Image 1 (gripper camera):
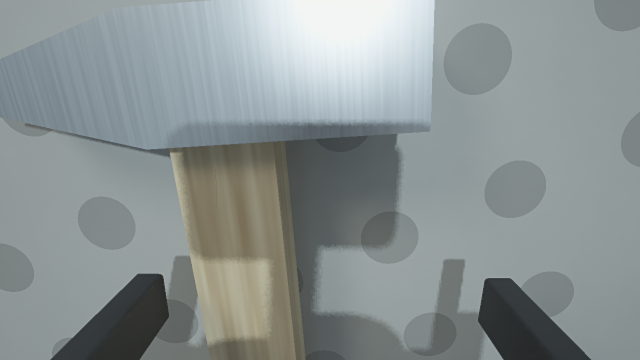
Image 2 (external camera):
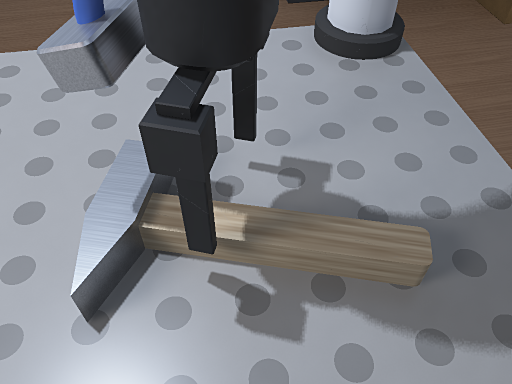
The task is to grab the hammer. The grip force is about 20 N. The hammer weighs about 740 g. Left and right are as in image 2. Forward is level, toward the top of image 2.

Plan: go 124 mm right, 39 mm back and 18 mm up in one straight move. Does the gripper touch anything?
No
